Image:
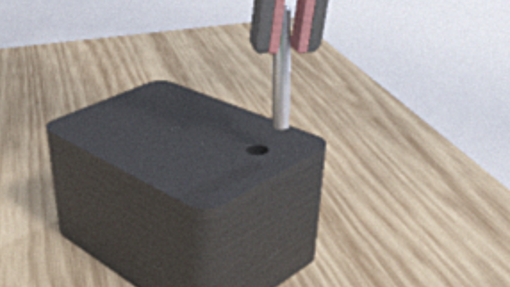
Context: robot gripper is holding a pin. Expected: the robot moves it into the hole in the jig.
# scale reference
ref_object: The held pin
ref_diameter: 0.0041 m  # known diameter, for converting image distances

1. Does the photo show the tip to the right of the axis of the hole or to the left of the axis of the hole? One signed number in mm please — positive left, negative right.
-5.4

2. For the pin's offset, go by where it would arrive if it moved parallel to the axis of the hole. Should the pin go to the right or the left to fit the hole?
It should go to the left.

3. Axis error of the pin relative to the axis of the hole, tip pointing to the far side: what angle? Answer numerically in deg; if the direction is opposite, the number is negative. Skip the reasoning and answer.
-6

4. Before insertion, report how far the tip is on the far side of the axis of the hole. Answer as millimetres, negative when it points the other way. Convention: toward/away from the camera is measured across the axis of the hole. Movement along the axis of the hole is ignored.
-1.1
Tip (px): (280, 128)
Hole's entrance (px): (256, 149)
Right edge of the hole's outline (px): (268, 150)
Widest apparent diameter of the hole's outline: 24 px
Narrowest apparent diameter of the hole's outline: 11 px
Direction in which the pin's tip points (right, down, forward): [0.09, 0.91, 0.41]
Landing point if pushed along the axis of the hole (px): (278, 152)
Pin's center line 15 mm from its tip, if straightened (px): (284, 70)
